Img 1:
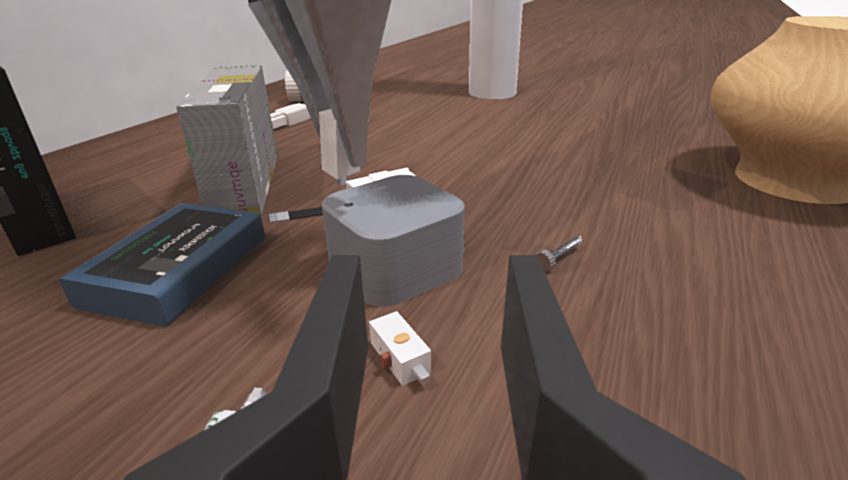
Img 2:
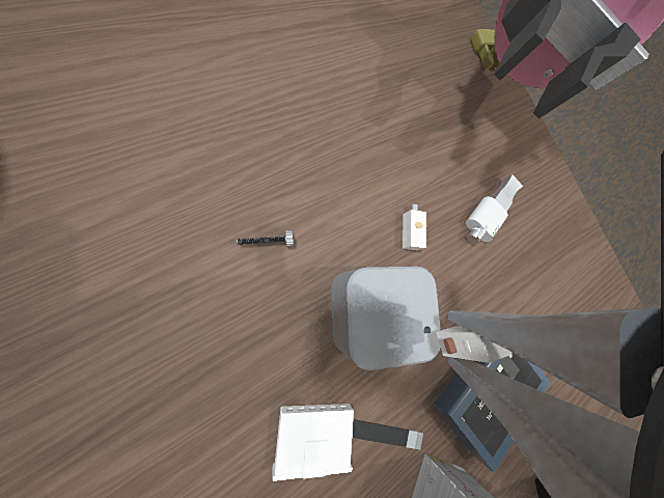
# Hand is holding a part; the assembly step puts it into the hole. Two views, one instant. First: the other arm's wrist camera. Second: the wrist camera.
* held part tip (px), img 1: (341, 183)
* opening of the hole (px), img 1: (348, 204)
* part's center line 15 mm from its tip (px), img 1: (340, 150)
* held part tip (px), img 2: (440, 340)
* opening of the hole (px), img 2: (427, 330)
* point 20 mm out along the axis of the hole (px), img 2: (455, 338)
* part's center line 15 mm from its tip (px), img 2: (463, 341)
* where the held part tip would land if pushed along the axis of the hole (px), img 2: (429, 336)
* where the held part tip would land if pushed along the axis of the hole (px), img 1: (343, 202)

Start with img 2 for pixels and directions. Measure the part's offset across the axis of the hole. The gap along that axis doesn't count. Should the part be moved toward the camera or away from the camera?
toward the camera

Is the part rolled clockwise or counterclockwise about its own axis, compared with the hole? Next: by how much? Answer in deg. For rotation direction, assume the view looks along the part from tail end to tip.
Can't tell exactly from this view: somewhere between 10.0° clockwise and 22.0° counterclockwise. A closer look or another angle would help.

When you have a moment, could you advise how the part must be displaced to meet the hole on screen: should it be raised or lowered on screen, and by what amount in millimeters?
Raised, 2.6 mm

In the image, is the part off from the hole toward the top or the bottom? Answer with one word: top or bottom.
bottom

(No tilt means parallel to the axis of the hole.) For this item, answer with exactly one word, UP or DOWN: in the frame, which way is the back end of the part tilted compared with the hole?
UP

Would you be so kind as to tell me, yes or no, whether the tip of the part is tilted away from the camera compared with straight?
Yes

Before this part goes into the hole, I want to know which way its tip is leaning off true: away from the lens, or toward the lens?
Away from the lens

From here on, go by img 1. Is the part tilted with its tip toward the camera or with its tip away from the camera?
It's tilted 7.9° with its tip away from the camera.
